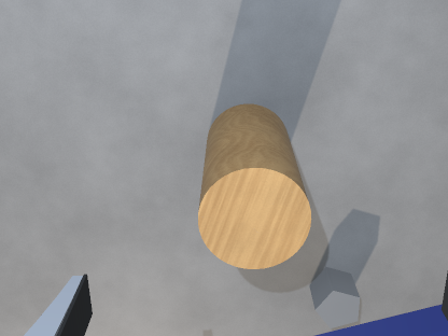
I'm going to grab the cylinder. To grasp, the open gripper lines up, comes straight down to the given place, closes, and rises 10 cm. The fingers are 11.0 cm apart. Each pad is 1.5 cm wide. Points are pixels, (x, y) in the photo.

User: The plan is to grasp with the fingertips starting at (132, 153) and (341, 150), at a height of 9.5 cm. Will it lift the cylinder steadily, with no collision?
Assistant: No.
